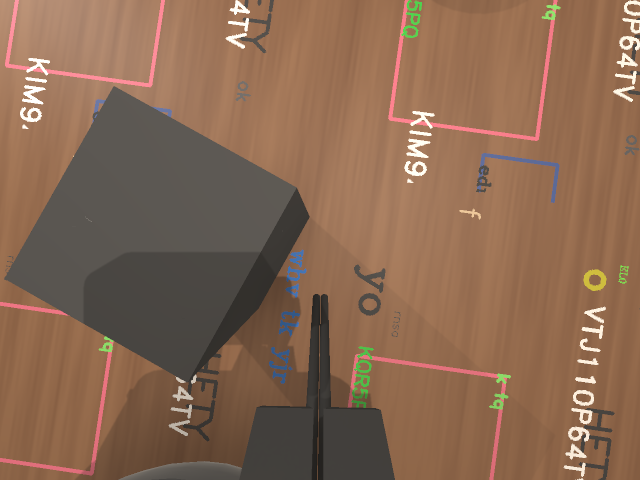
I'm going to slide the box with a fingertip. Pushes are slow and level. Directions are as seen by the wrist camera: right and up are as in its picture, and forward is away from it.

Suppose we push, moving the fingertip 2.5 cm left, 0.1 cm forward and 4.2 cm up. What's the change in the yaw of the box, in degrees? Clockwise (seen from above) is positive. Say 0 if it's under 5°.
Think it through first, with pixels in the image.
The push goes from [320, 305] to [263, 207].
In the image, it goes mostly up.
The center of mass is at [212, 236]. Projected to the push's height, it's at [200, 236].
The push's line passes right of the center of mass.
Pushing up, right of the center of mass, turns it counterclockwise.
Answer: -20

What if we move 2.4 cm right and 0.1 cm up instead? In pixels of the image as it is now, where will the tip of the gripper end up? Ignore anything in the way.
[375, 303]
